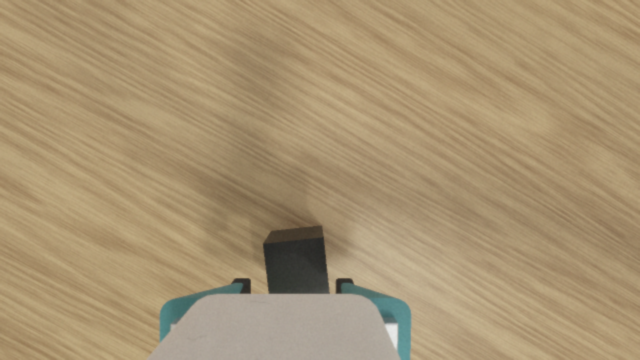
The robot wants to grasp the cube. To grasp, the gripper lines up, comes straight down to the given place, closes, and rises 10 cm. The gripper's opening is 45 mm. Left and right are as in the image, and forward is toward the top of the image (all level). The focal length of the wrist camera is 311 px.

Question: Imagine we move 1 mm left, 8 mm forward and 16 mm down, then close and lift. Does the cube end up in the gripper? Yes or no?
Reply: No

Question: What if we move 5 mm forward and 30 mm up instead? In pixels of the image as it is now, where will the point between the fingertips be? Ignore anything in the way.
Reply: (289, 310)

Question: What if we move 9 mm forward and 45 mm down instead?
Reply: (297, 252)

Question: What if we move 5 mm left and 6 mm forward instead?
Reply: (284, 281)

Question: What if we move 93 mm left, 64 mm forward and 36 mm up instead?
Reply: (54, 174)
